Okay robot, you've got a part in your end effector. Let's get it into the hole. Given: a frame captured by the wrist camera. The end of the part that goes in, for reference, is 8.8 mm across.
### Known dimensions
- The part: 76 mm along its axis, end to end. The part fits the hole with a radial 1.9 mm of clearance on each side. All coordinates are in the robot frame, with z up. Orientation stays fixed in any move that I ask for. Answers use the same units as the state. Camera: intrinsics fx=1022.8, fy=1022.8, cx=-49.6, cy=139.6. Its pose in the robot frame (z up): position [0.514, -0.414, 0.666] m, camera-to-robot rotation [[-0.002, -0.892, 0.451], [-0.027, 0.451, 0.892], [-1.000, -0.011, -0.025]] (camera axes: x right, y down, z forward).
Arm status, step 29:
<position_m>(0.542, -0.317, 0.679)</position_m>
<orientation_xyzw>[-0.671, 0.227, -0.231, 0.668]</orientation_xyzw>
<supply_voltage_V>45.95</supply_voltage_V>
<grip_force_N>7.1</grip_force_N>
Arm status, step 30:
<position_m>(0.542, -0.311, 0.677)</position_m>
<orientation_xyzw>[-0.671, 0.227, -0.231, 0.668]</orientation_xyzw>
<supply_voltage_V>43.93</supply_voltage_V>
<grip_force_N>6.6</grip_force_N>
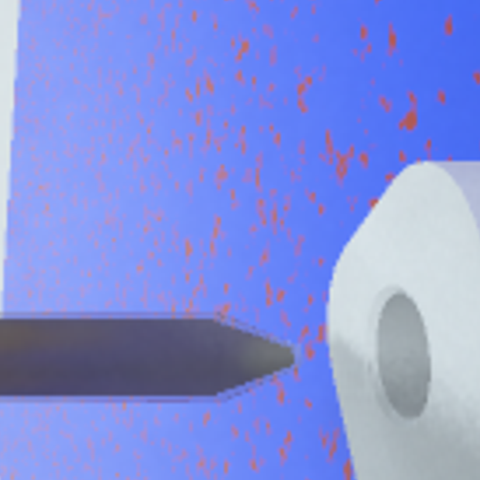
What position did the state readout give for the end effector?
(0.542, -0.311, 0.677)
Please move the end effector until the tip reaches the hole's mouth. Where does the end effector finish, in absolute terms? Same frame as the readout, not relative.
(0.542, -0.311, 0.667)
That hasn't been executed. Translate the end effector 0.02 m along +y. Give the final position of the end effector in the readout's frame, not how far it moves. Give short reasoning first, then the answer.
Now at (0.542, -0.311, 0.677)
Move by (0.000, 0.020, 0.000)
x: 0.542 + 0.000 = 0.542
y: -0.311 + 0.020 = -0.291
z: 0.677 + 0.000 = 0.677
Final answer: (0.542, -0.291, 0.677)
